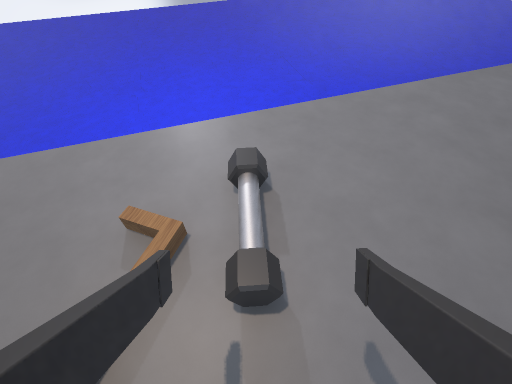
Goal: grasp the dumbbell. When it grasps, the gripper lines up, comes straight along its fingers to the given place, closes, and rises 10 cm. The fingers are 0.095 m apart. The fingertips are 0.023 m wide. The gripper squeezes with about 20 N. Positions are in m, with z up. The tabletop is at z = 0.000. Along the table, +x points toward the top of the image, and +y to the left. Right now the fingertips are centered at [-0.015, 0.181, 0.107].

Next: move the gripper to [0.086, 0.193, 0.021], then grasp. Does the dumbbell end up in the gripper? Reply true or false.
true

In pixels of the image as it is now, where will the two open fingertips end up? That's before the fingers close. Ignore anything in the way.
[204, 214] and [295, 213]
